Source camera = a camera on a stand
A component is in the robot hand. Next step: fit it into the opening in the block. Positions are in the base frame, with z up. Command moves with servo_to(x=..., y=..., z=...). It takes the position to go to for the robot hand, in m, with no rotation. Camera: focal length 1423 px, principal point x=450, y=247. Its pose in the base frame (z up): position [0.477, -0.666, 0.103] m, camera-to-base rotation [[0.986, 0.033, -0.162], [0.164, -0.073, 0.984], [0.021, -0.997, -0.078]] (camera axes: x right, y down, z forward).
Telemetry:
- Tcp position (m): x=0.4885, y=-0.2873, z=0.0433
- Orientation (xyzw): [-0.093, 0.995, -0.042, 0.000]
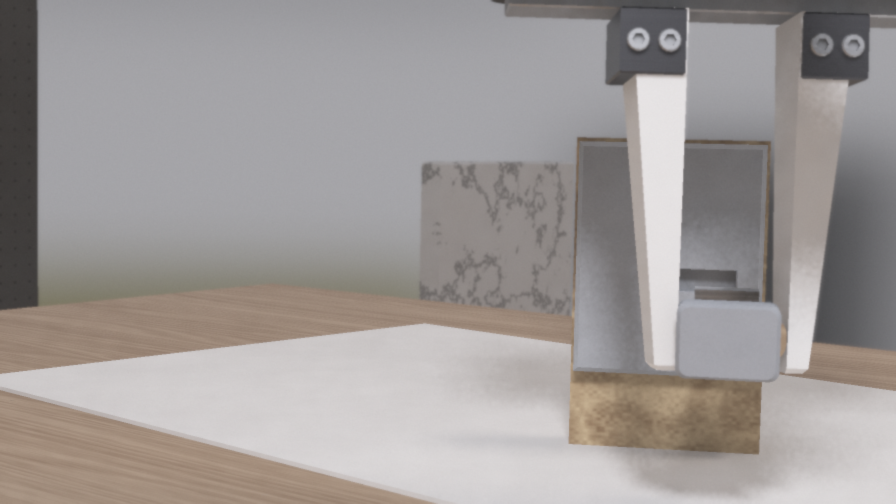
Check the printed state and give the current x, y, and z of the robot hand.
x=0.4885, y=-0.2873, z=0.0433
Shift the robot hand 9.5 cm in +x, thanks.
servo_to(x=0.5835, y=-0.2873, z=0.0433)
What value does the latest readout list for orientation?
[-0.093, 0.995, -0.042, 0.000]
